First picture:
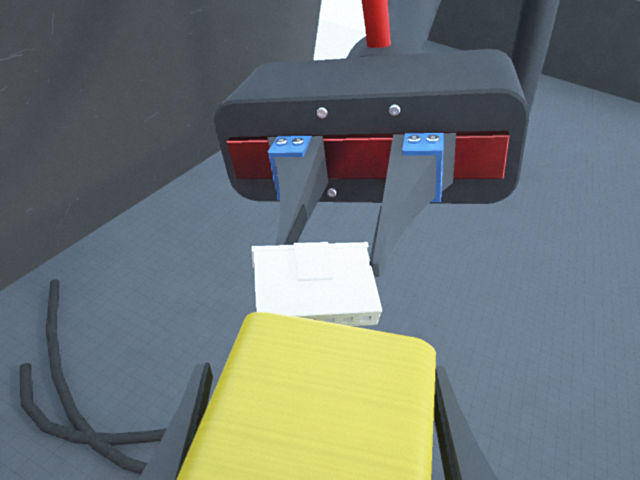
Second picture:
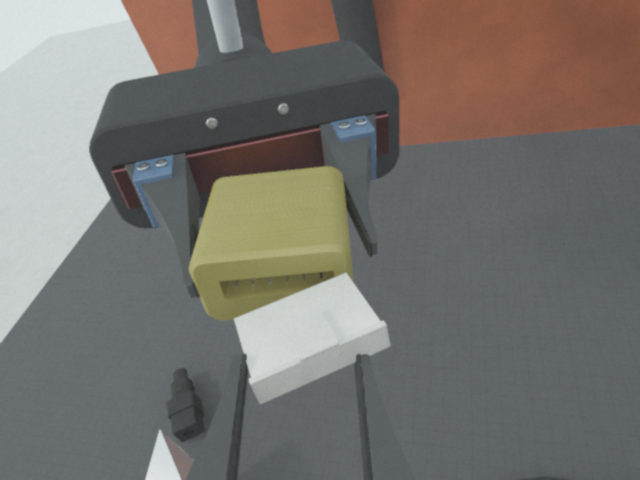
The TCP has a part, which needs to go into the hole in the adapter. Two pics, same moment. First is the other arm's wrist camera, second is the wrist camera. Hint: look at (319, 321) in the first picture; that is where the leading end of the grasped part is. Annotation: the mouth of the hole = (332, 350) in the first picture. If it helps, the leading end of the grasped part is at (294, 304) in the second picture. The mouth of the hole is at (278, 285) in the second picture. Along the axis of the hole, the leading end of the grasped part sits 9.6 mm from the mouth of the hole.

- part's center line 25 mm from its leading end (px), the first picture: (310, 260)
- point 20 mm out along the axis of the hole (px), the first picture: (343, 300)
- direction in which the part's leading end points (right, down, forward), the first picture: [0.13, 0.76, -0.64]
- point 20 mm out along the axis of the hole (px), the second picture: (274, 330)
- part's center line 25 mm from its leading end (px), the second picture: (319, 356)
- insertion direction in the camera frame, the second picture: [-0.02, -0.65, 0.76]
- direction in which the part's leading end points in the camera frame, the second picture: [-0.34, -0.49, 0.80]
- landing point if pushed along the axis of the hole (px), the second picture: (295, 283)
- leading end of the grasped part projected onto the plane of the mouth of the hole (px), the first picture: (313, 346)
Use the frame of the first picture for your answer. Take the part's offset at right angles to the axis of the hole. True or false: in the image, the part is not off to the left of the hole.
False
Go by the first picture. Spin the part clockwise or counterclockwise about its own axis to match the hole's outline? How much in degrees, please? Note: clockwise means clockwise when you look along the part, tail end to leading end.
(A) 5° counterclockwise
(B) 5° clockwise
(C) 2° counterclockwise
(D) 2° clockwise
B
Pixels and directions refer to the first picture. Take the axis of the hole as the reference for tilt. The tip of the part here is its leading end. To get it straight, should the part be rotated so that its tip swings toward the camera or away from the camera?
Toward the camera
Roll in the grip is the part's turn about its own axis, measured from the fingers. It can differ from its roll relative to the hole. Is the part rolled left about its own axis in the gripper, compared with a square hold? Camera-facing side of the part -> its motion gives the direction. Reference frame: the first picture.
no
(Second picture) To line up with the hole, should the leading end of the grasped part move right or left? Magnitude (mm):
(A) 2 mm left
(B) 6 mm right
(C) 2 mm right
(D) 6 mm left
D
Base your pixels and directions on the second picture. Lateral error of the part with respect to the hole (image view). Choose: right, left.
Right
